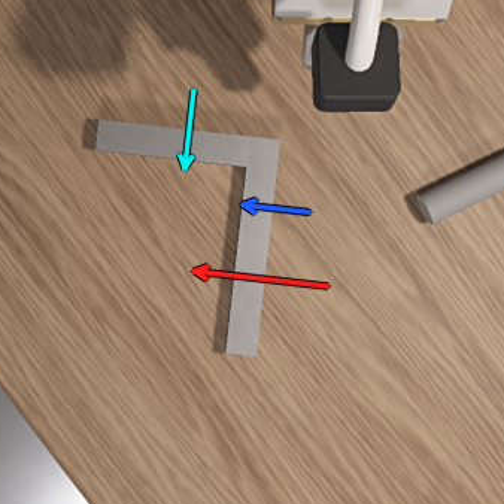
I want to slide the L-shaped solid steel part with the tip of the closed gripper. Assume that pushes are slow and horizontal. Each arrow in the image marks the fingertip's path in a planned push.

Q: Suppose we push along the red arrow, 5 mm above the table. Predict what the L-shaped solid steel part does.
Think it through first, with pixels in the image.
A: The push goes from (327, 286) to (194, 271).
In the image, it goes mostly left.
The center of mass is at (219, 204).
The push's line passes below the center of mass.
Pushing left, below the center of mass, turns it clockwise.
Answer: It slides, and turns clockwise by about 30° (seen from above).
